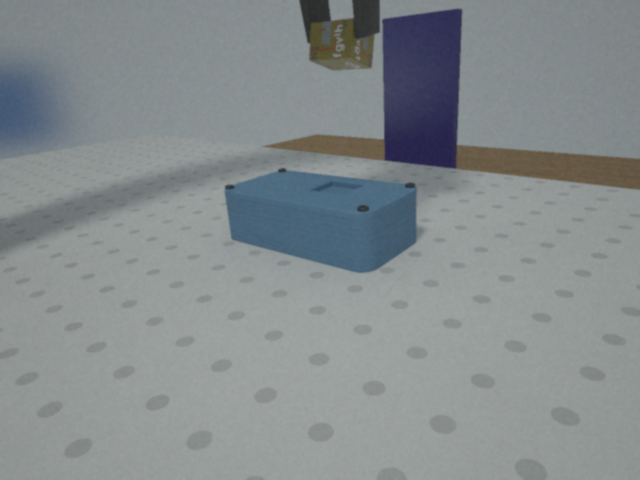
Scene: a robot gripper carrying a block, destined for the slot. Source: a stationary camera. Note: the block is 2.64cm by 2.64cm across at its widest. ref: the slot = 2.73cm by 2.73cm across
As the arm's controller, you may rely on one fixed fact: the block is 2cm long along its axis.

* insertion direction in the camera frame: [0.07, 0.93, 0.36]
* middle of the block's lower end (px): [340, 64]
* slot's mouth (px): [336, 186]
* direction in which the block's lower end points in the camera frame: [-0.07, 0.99, 0.15]

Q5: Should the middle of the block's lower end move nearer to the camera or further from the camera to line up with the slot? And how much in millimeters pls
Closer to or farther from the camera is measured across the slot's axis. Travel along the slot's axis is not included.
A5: Can't tell exactly from this view: somewhere between 1 mm nearer and 10 mm further. A closer look or another angle would help.
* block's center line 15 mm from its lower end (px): [342, 37]
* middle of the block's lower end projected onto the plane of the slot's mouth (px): [346, 187]

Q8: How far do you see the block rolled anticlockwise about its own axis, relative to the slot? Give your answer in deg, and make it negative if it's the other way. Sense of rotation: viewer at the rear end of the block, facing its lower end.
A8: 7

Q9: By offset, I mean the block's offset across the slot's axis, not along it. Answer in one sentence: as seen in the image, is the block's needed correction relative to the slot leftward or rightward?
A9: Its needed correction is leftward.

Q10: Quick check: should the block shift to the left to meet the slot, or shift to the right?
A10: It should shift to the left.
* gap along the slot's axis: 72 mm

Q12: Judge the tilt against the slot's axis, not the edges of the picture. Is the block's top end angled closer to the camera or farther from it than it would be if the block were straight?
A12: It's angled farther from the camera.

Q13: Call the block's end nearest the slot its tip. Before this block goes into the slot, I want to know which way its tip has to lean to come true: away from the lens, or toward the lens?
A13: Away from the lens

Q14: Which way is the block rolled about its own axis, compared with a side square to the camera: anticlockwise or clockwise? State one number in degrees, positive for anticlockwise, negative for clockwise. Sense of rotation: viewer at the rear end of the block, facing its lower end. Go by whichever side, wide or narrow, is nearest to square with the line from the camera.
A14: -30

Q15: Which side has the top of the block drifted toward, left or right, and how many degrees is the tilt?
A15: Right, 7°

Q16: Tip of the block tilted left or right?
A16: Left
